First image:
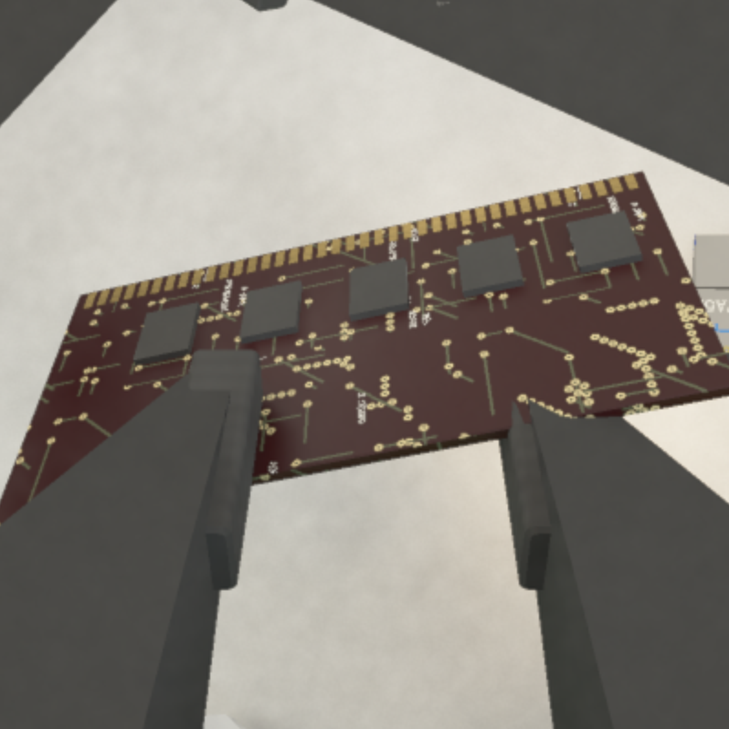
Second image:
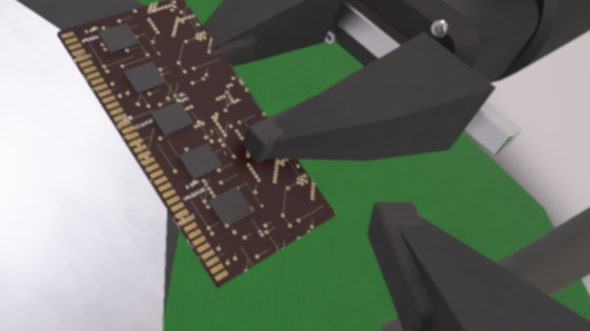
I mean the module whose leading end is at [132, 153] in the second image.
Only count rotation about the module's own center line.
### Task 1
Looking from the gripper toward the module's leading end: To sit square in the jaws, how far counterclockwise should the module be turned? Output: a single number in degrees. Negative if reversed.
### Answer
-14

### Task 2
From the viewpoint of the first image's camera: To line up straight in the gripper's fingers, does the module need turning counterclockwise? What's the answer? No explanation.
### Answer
No
